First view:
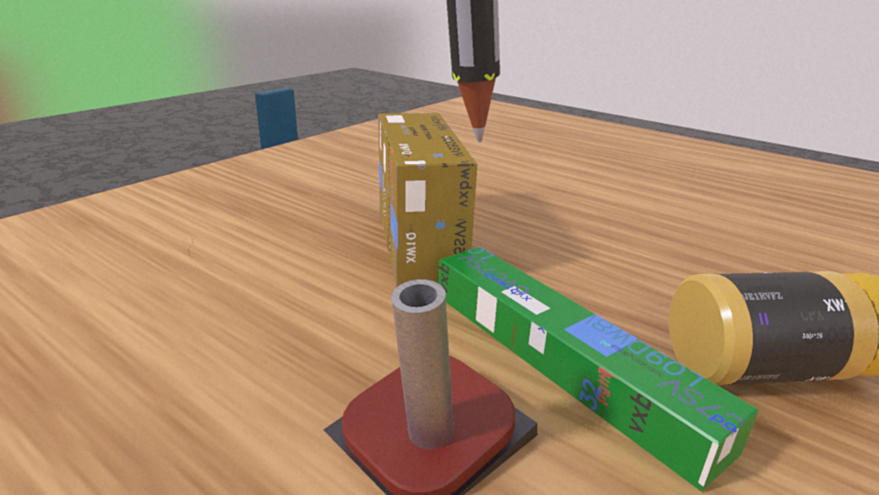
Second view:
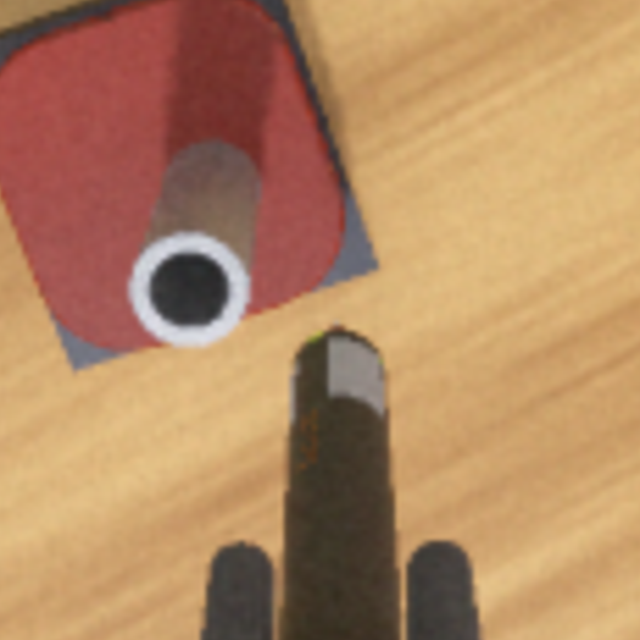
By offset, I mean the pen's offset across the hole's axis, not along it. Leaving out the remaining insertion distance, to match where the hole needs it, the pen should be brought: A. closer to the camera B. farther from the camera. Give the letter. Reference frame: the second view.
B
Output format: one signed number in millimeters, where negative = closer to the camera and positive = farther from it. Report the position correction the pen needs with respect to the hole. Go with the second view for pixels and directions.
10.7
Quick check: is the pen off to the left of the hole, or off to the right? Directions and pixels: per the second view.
It's off to the right.
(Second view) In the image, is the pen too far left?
No
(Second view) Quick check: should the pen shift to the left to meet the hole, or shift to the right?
It should shift to the left.
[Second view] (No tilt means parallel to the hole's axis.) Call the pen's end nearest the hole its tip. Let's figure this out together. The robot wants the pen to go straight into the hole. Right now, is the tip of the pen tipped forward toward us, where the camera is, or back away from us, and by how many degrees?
Forward toward us, 2 degrees.
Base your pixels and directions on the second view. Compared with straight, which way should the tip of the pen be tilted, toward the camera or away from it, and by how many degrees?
Away from the camera, 2°
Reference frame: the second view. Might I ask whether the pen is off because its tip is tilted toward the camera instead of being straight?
Yes
